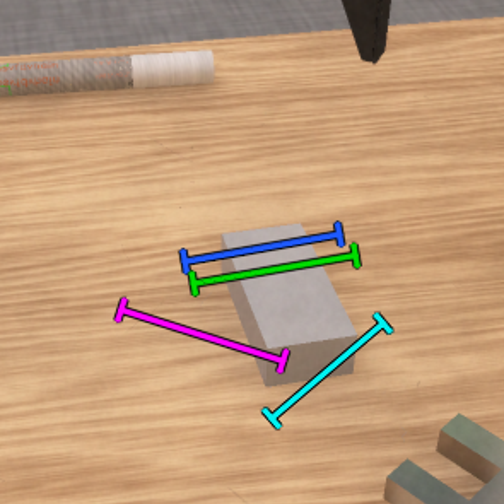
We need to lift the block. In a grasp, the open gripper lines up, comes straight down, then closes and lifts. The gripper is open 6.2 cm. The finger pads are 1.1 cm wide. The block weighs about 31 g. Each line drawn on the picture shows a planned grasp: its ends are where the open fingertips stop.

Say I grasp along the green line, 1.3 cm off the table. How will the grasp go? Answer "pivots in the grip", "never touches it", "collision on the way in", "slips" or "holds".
holds
